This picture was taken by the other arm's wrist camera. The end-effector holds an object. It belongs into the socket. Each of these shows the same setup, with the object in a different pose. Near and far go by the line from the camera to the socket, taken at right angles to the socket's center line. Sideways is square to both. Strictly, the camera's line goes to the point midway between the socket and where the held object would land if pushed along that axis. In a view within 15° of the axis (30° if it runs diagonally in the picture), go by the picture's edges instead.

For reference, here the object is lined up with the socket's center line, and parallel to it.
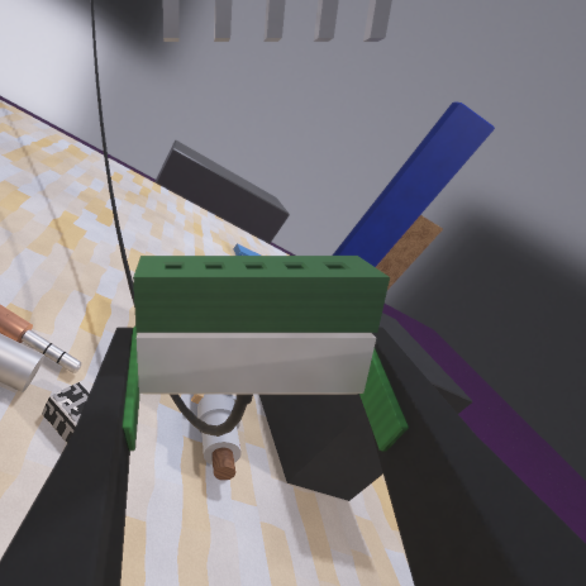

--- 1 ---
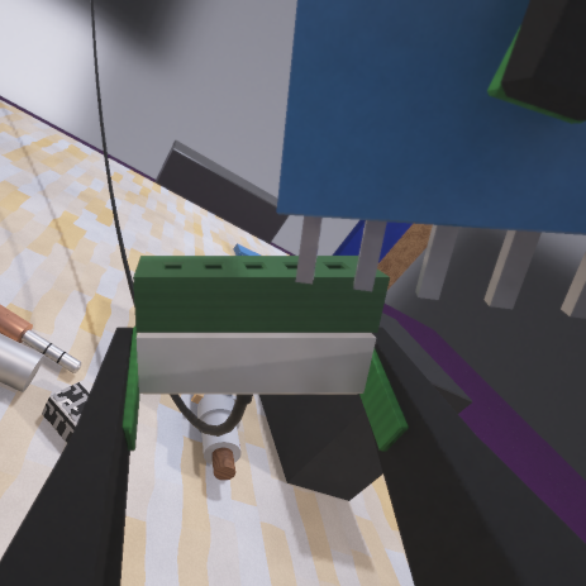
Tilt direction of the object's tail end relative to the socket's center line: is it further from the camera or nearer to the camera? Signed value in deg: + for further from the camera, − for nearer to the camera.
0
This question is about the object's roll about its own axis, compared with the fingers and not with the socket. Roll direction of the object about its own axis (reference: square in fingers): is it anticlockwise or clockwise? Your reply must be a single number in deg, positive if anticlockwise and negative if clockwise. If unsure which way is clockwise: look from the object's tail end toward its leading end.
-23
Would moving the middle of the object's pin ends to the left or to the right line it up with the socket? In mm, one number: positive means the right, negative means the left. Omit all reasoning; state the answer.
-26.4
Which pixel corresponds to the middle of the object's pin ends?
(426, 295)

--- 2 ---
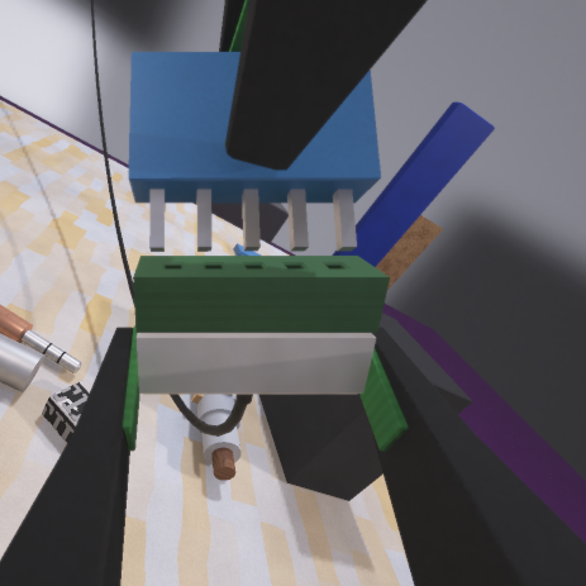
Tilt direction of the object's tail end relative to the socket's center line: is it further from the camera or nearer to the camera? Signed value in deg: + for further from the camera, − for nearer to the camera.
33
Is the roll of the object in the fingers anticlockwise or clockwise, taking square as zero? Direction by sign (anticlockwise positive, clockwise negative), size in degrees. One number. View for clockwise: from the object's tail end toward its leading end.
0
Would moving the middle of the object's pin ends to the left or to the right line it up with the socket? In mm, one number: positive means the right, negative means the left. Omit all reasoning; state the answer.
0.7
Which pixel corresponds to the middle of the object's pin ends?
(251, 249)
